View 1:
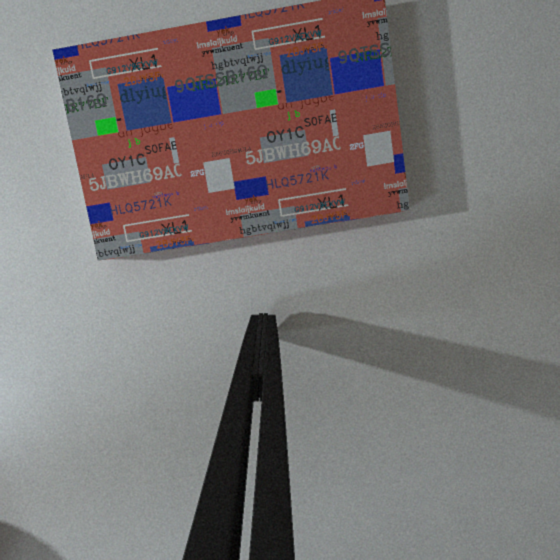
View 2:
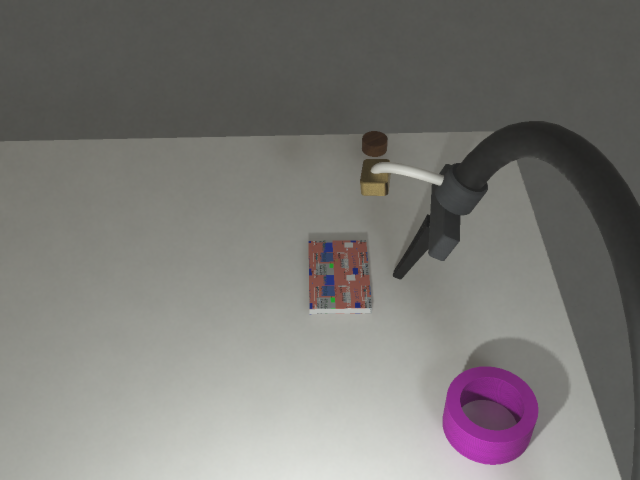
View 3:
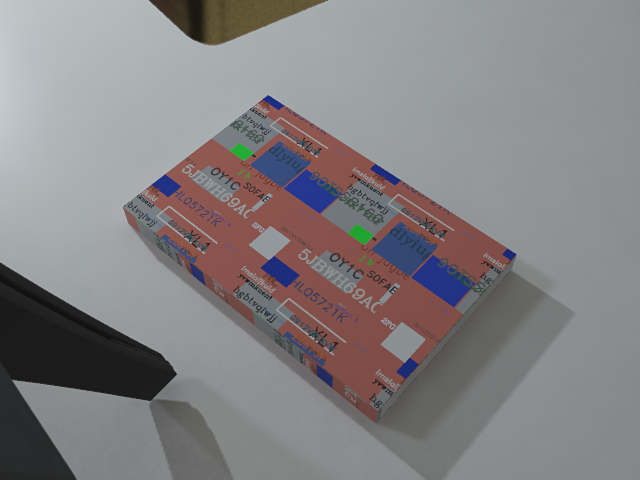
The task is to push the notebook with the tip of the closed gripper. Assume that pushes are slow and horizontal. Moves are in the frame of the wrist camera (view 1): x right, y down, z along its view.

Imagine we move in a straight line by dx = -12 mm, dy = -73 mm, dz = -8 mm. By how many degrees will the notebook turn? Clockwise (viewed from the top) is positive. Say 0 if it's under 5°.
0
